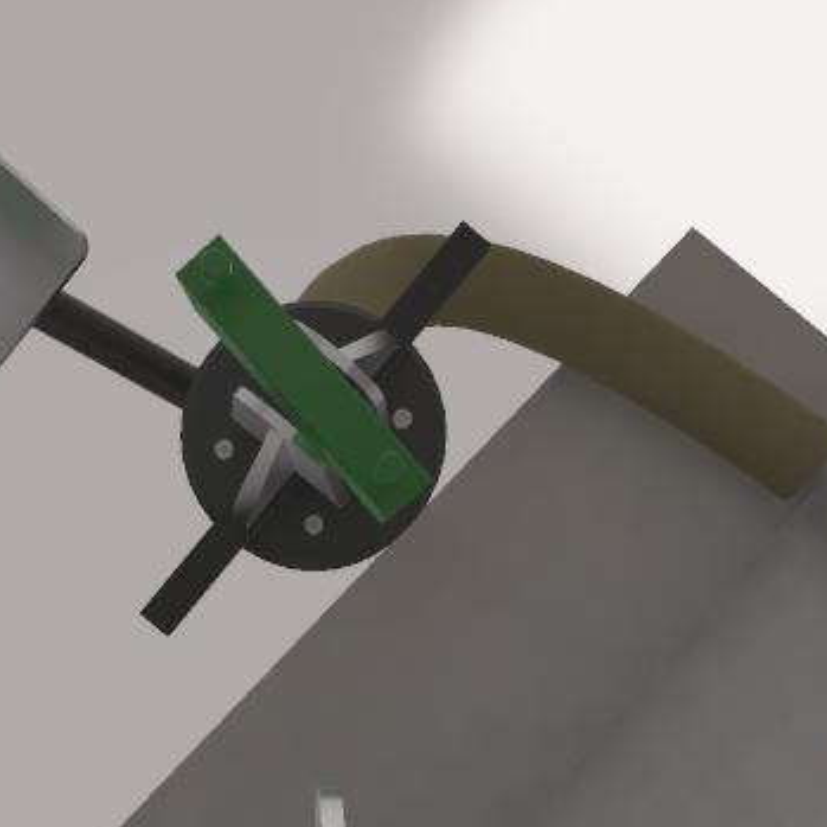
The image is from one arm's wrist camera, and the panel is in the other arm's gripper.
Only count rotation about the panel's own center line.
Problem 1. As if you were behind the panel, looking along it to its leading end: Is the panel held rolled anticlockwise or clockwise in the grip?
anticlockwise
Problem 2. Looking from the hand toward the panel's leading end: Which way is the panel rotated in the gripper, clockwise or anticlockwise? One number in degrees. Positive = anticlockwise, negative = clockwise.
9
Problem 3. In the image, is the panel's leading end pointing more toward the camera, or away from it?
toward
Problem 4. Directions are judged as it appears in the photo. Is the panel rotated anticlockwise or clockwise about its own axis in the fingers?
clockwise
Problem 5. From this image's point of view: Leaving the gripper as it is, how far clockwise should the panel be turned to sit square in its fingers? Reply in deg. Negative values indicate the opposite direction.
-9
